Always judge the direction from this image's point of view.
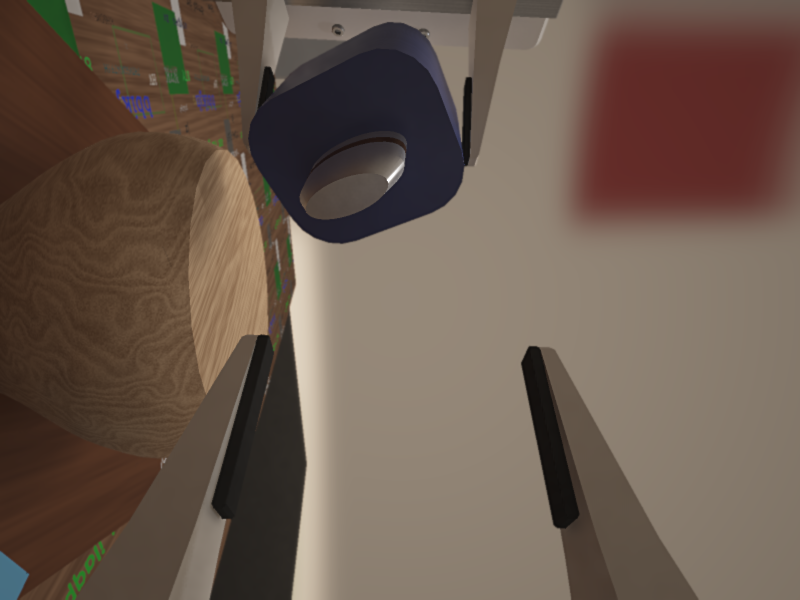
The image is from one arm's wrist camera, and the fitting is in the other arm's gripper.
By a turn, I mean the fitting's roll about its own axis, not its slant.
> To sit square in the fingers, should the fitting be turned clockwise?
Yes
